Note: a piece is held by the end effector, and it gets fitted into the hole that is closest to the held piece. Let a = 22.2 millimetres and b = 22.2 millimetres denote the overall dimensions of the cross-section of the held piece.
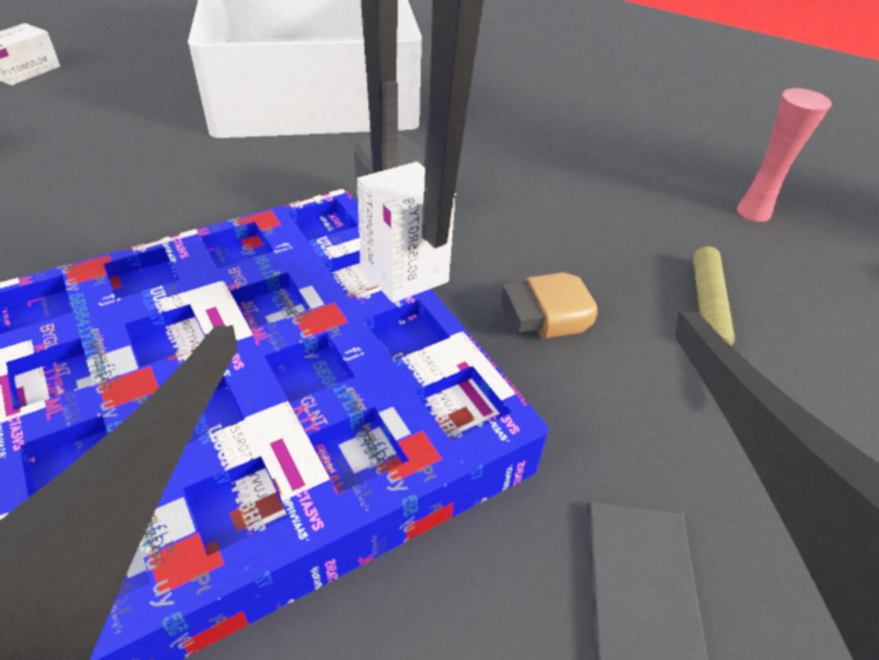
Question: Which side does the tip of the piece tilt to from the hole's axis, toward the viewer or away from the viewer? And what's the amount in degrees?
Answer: toward, 2°
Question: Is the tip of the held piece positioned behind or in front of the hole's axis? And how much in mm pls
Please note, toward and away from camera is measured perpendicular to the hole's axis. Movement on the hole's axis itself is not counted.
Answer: behind, 4.9 mm
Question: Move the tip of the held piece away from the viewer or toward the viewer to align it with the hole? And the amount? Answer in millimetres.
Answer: toward, 4.9 mm
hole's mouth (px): [407, 328]
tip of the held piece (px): [404, 274]
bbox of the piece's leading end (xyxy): [360, 248, 447, 302]
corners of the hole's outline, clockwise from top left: [363, 319], [419, 299], [451, 338], [393, 361]
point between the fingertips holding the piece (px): [408, 218]
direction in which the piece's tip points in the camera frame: [-0.05, 0.73, 0.68]
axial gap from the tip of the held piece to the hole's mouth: 22.1 mm
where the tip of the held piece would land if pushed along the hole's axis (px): [403, 319]
